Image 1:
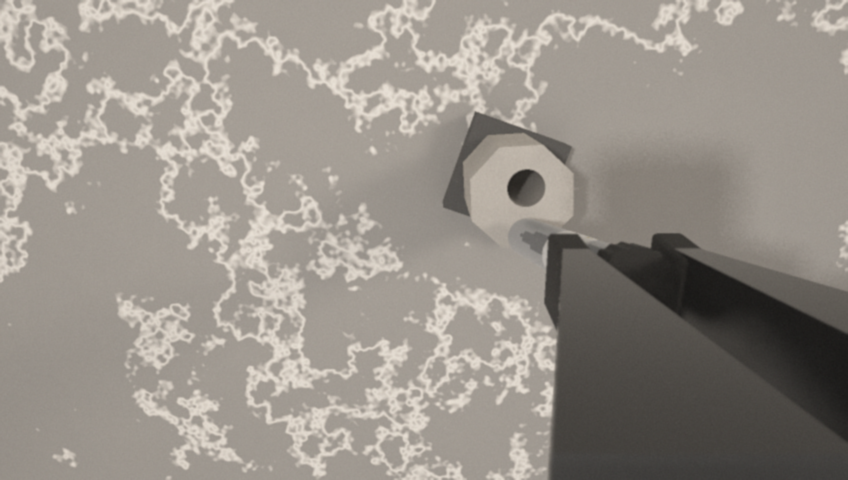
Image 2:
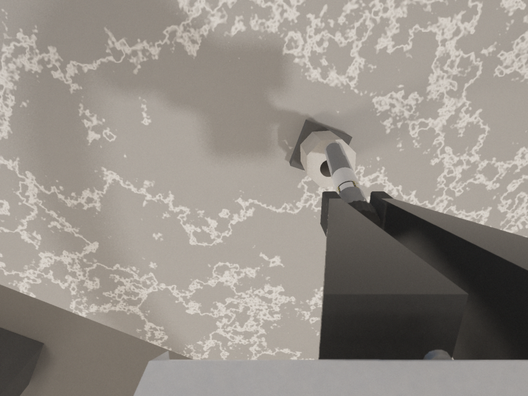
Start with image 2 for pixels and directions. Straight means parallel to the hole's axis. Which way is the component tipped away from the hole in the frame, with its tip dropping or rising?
rising

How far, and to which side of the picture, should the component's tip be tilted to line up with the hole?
4° to the left

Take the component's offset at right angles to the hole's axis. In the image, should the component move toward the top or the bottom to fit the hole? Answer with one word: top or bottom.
bottom

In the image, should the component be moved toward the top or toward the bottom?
Bottom

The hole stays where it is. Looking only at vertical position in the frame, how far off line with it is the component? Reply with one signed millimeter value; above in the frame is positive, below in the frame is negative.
+19 mm
